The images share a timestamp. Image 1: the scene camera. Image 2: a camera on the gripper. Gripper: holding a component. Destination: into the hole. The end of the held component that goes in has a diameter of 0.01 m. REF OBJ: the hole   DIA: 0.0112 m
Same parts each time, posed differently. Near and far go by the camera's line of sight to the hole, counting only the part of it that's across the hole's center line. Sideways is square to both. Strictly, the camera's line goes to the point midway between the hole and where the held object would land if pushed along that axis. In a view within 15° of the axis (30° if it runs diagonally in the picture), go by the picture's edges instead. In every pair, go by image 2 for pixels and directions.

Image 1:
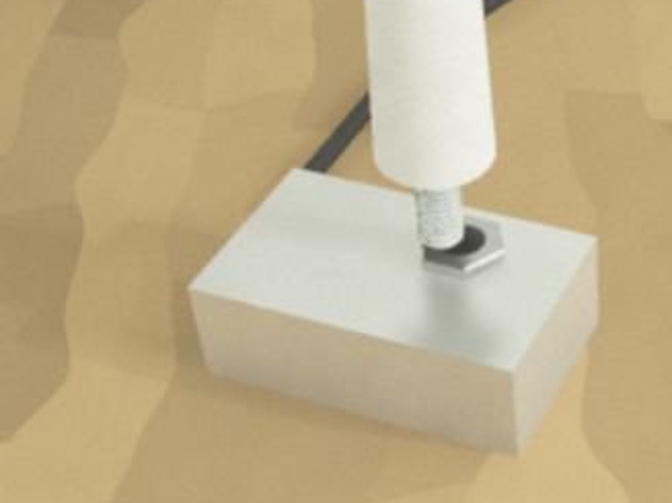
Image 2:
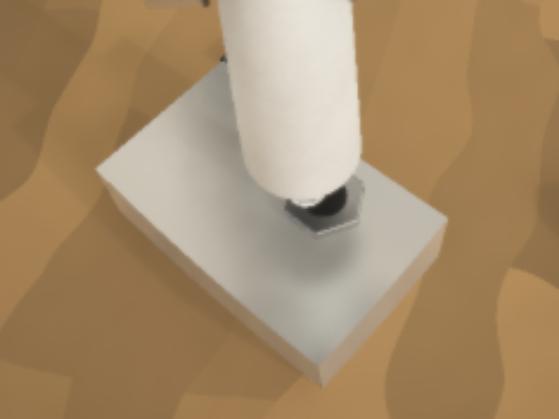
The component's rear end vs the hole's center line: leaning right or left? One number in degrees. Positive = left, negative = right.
0

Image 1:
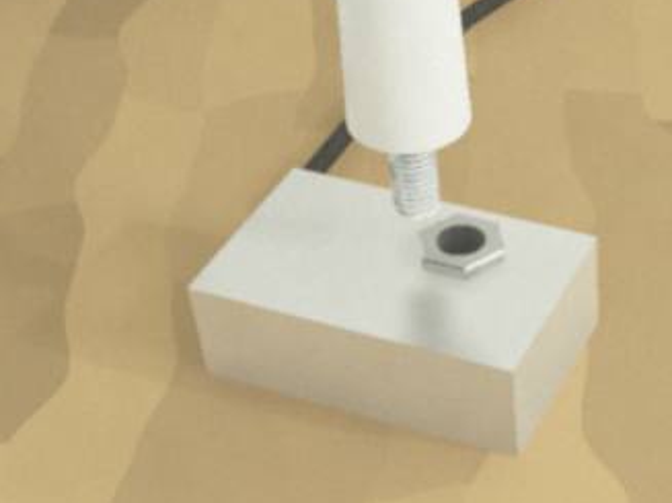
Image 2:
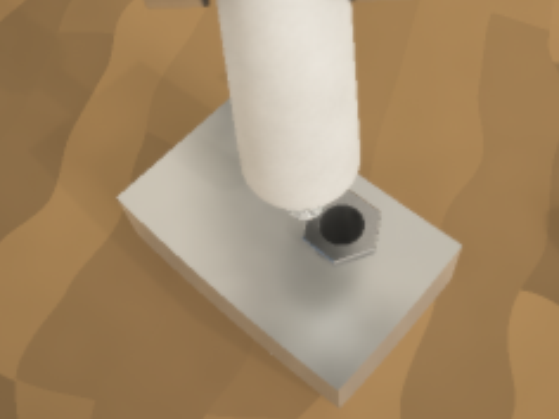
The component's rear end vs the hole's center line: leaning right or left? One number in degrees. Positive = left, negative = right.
0

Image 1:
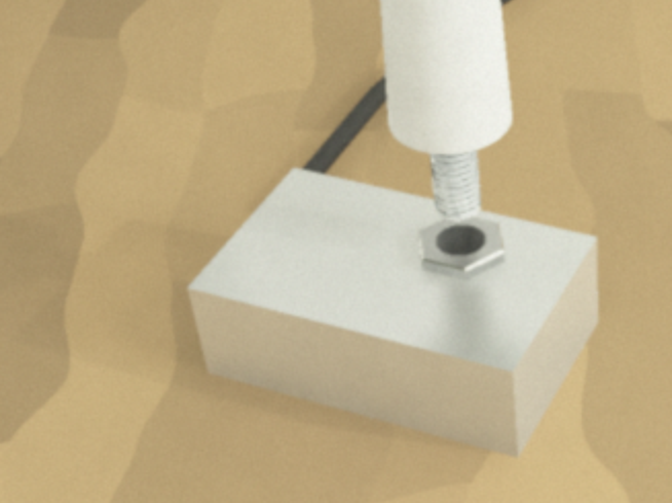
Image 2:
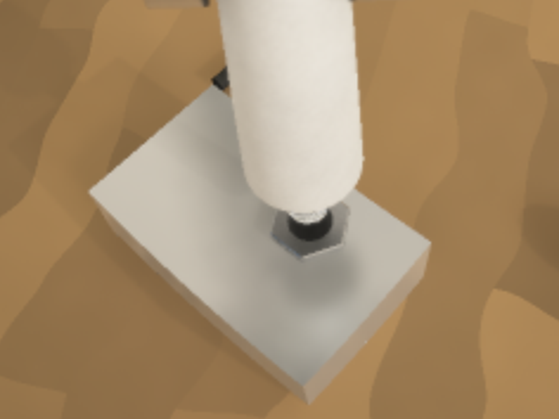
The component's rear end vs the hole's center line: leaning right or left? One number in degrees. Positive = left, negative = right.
0

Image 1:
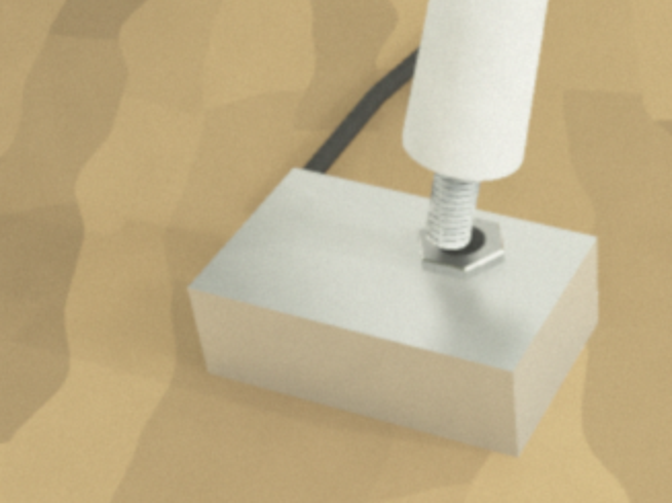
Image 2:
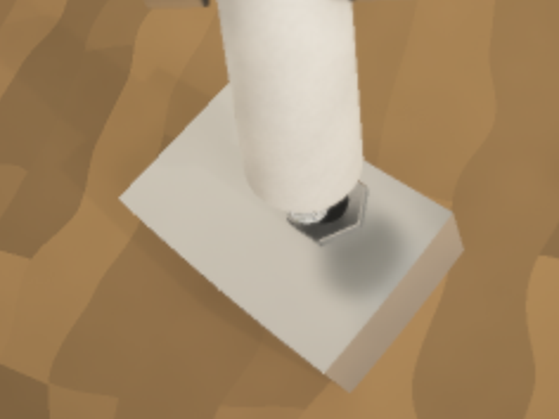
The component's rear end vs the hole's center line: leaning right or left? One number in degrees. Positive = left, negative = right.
-11

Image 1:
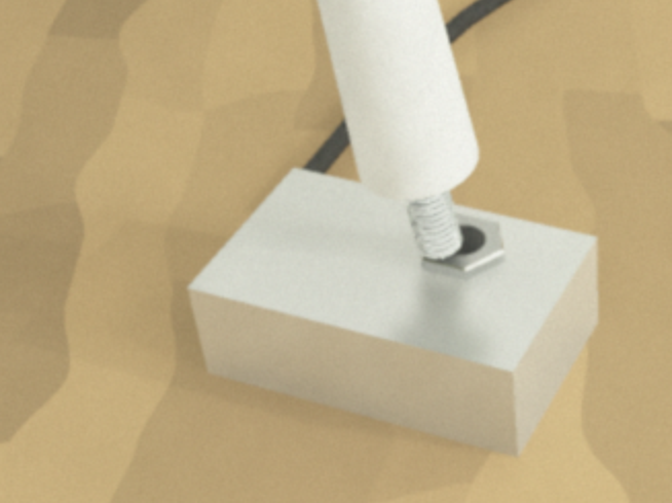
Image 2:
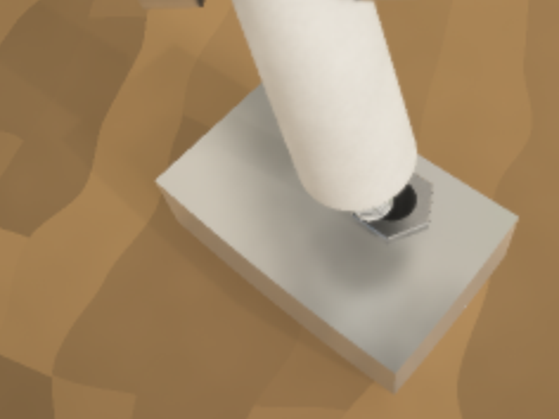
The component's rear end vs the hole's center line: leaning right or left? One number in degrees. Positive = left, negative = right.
7

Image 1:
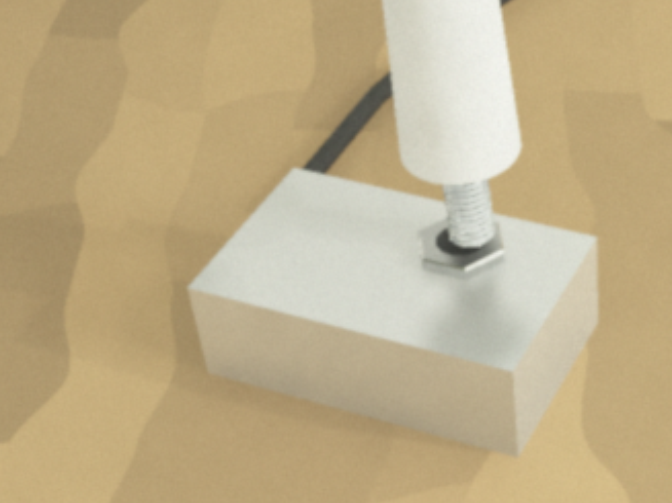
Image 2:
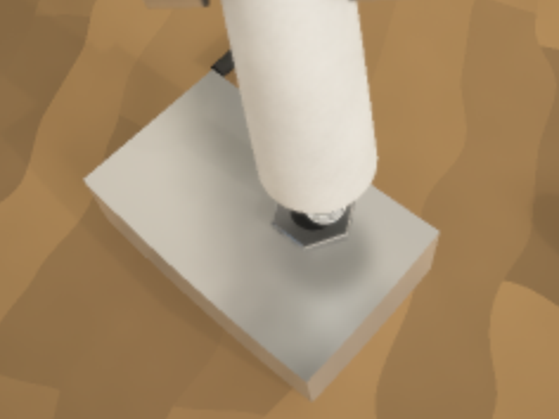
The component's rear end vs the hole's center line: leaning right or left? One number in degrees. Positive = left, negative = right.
3
